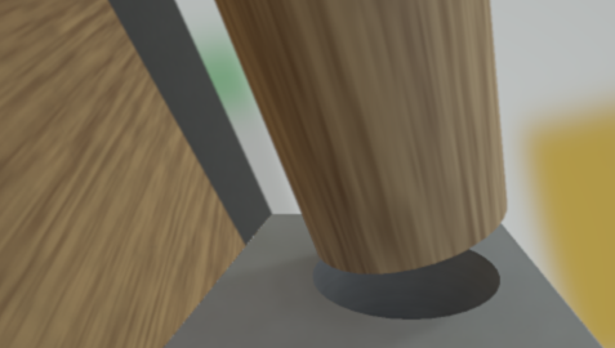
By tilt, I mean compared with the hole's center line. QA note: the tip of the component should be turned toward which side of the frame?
Left

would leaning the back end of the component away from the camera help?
yes
